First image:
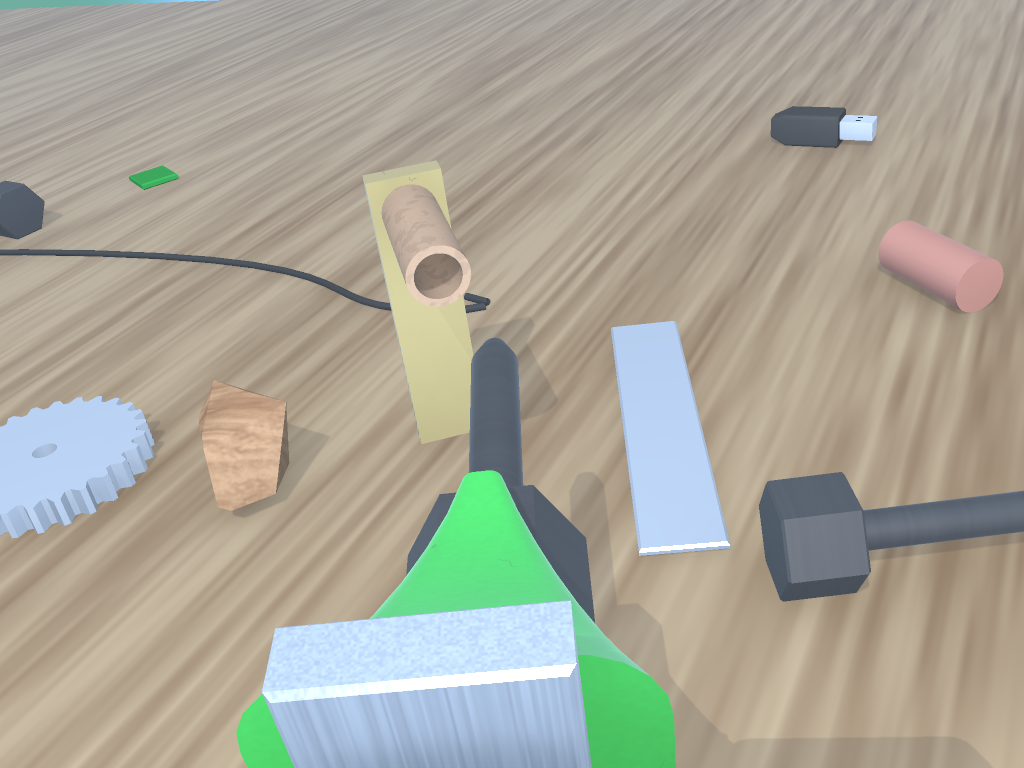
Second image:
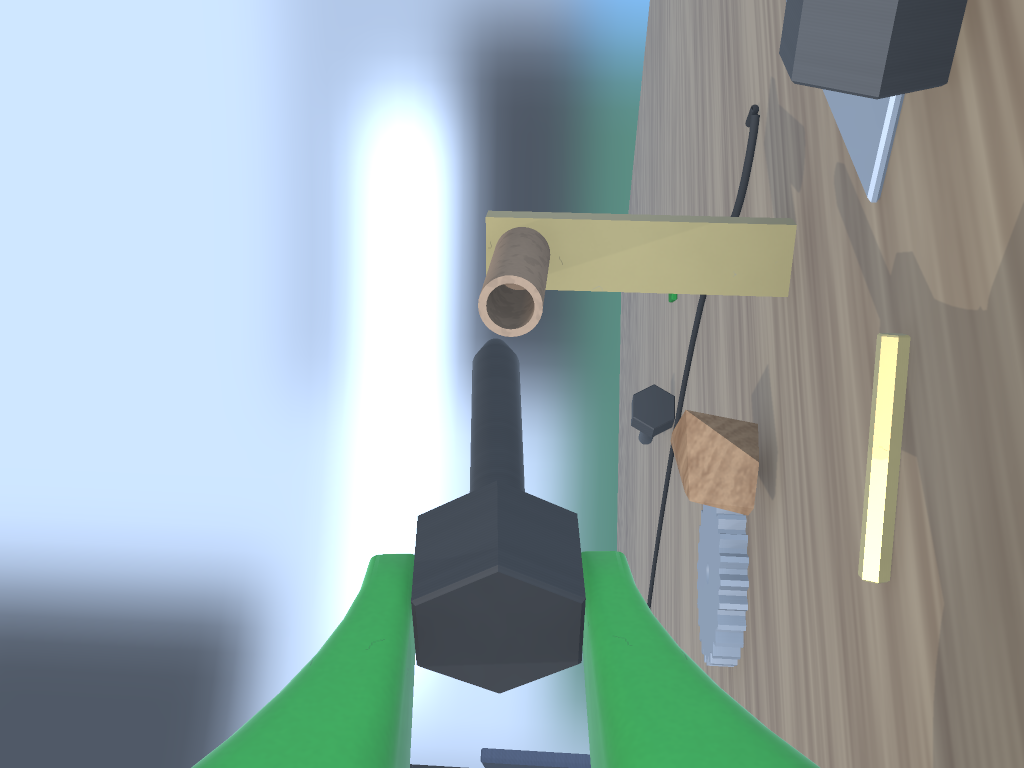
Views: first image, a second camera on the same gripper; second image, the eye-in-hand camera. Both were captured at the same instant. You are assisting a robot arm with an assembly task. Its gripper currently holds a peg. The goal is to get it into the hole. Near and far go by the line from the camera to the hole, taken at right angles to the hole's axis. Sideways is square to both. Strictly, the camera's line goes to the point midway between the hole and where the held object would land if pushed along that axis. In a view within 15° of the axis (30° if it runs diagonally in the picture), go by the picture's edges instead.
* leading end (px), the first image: (494, 347)
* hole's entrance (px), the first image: (438, 276)
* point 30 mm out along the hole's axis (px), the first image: (469, 348)
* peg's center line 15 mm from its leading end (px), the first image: (495, 404)
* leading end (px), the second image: (495, 348)
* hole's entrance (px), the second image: (510, 306)
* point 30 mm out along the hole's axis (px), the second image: (496, 366)
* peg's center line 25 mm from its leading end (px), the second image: (496, 447)
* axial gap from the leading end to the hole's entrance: 31.7 mm
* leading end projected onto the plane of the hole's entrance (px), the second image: (510, 287)
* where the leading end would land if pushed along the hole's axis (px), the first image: (458, 272)

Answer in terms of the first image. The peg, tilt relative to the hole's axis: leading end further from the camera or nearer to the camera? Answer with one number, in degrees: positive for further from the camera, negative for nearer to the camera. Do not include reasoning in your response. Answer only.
-2

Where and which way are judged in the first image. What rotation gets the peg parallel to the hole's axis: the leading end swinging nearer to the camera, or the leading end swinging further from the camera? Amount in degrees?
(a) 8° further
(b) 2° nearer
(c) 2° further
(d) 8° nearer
c

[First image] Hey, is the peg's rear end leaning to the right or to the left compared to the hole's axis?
left

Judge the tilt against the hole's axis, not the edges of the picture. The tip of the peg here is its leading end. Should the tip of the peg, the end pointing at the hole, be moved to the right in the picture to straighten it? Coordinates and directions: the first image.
No

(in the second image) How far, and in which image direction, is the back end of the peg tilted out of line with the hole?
8° to the right

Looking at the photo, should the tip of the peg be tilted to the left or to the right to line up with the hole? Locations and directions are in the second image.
To the right.
